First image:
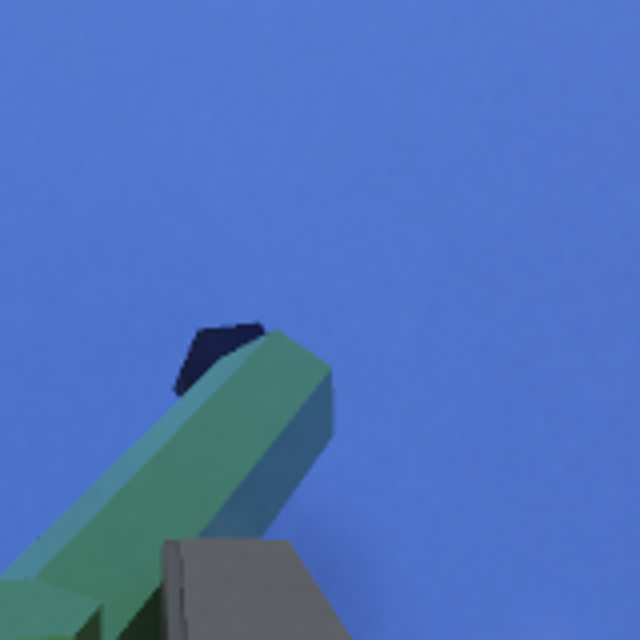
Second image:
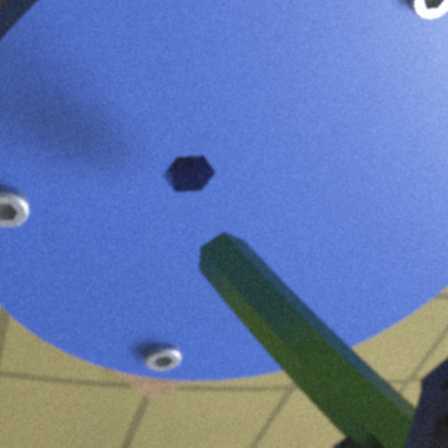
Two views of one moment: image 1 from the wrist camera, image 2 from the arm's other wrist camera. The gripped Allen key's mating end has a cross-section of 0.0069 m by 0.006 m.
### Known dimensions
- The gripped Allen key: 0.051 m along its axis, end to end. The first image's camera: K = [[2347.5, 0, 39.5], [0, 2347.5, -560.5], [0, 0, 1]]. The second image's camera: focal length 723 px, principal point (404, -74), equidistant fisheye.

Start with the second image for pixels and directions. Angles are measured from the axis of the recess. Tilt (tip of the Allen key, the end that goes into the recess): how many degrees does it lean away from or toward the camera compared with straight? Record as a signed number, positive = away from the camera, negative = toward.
7°
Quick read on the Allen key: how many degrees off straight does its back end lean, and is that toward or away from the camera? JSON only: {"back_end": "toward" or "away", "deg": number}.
{"back_end": "toward", "deg": 7}
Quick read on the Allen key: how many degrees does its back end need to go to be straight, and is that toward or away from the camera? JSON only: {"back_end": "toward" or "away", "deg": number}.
{"back_end": "away", "deg": 7}
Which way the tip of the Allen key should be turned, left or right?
It should be turned to the right.
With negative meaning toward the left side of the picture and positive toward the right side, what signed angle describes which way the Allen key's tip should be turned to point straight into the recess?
+16°
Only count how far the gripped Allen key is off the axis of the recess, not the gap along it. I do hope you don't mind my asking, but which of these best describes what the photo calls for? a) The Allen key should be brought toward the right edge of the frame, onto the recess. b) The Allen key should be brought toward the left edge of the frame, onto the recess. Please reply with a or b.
b
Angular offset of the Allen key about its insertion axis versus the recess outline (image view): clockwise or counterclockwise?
counterclockwise
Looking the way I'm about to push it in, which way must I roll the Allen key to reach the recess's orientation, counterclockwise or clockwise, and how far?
Clockwise, 24°.
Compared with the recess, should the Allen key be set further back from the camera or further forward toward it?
Further forward
